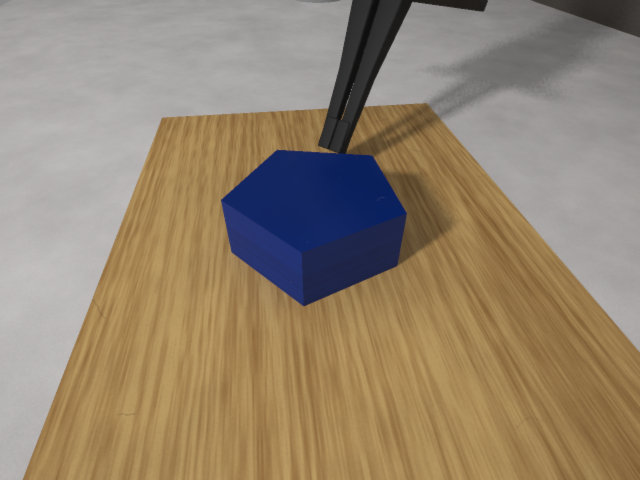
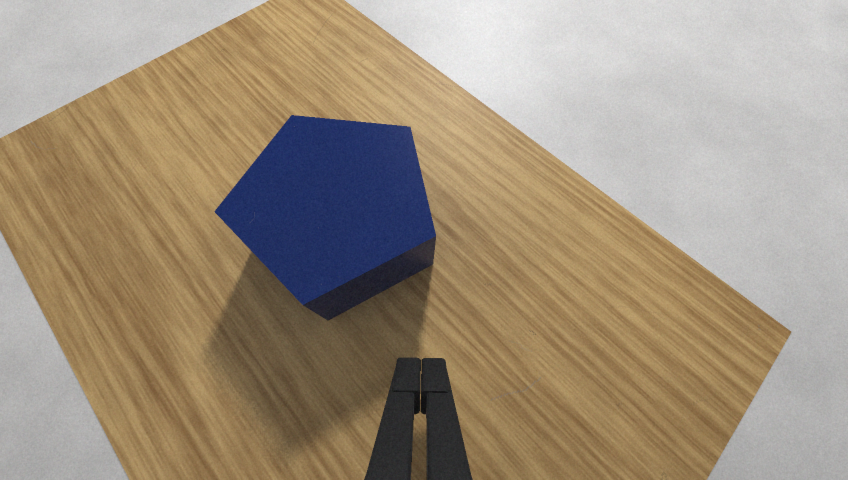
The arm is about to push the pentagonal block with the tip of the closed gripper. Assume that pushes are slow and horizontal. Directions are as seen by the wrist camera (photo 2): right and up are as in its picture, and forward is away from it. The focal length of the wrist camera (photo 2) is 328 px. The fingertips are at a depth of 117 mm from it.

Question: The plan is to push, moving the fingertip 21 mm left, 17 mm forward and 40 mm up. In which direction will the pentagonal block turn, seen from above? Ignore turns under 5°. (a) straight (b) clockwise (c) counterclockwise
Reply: a

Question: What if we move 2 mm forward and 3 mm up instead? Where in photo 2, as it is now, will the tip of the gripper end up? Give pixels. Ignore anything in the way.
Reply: [421, 357]
